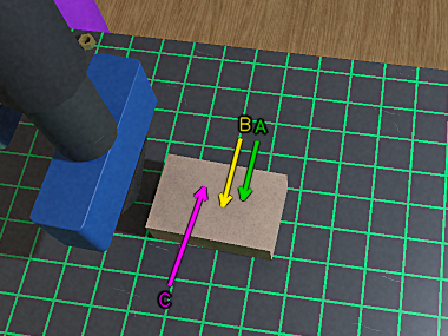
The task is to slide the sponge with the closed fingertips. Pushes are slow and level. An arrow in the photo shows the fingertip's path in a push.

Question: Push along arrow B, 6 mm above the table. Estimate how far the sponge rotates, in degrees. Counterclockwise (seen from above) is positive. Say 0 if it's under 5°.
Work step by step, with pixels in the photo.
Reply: The push goes from (240, 139) to (223, 205).
In the photo, it goes mostly down.
The center of mass is at (219, 206). Projected to the push's height, it's at (221, 210).
The push's line passes through the center of mass.
Pushing down, through the center of mass, slides it with almost no turn.
Answer: 0
